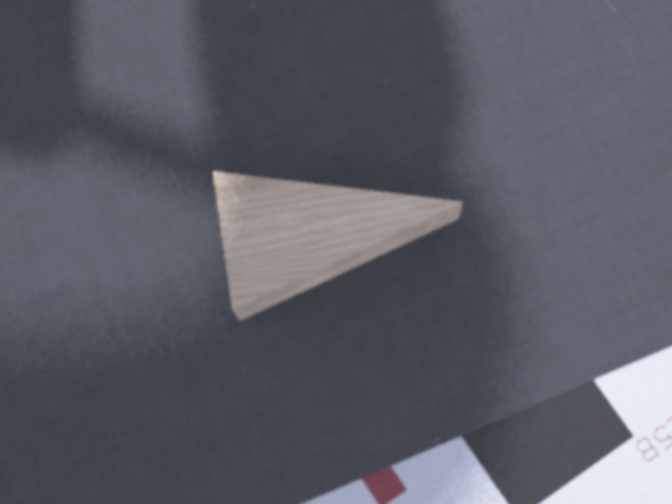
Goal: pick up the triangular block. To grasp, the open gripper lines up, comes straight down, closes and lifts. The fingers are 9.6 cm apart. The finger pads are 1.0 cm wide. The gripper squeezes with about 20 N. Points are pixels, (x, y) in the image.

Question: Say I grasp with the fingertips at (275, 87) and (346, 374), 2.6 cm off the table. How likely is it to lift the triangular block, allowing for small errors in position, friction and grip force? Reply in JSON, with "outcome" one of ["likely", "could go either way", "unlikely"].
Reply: {"outcome": "unlikely"}
